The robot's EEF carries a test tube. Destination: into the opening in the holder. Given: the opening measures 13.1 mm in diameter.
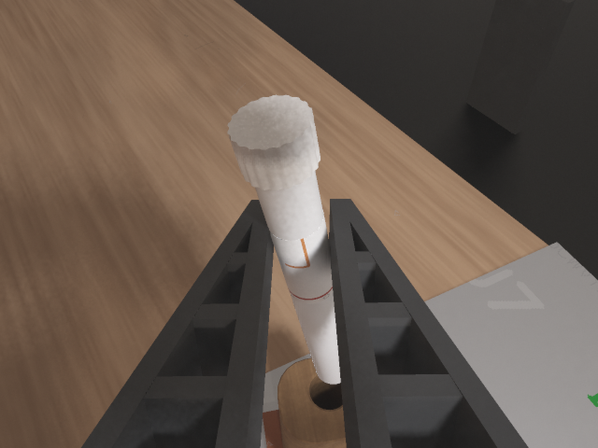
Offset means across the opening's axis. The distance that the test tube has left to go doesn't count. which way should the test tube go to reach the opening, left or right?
left

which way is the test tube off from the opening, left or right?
right

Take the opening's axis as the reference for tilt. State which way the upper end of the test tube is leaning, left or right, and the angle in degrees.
Left, 9 degrees

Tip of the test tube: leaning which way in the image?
Right

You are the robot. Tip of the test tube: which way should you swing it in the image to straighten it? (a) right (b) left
b

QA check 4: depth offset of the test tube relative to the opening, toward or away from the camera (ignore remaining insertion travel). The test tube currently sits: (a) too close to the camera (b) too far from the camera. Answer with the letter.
a

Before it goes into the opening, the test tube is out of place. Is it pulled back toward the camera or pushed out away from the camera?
Pulled back

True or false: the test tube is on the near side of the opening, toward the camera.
True
